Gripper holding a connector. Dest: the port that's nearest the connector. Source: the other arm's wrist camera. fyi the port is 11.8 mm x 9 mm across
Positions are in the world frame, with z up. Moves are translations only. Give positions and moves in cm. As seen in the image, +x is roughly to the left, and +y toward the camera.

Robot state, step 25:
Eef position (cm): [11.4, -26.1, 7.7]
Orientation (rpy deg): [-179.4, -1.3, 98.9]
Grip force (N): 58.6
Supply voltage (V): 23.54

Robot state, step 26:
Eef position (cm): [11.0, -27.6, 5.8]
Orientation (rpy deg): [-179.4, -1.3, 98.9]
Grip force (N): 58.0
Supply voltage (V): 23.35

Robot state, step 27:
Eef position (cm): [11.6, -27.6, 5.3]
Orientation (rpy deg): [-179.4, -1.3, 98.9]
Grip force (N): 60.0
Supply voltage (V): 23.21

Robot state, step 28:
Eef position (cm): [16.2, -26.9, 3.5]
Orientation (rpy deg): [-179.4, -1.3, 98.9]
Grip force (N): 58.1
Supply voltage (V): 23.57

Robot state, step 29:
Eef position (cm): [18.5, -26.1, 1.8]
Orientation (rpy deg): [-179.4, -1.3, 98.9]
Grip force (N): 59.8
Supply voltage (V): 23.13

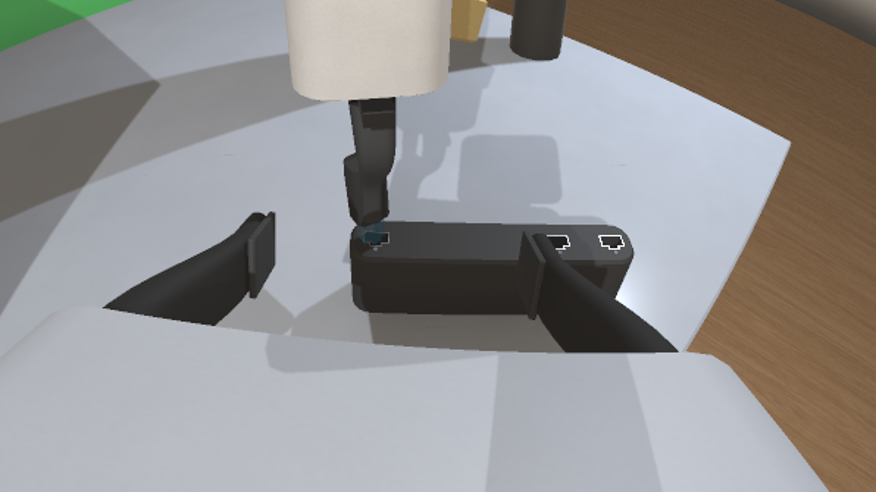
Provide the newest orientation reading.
[-179.4, -1.3, 98.9]

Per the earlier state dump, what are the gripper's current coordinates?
[18.5, -26.1, 1.8]

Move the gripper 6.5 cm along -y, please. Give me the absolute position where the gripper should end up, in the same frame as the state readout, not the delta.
[18.5, -32.6, 1.8]

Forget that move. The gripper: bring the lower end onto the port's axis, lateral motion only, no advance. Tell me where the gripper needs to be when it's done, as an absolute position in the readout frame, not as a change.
[18.3, -26.1, 1.8]
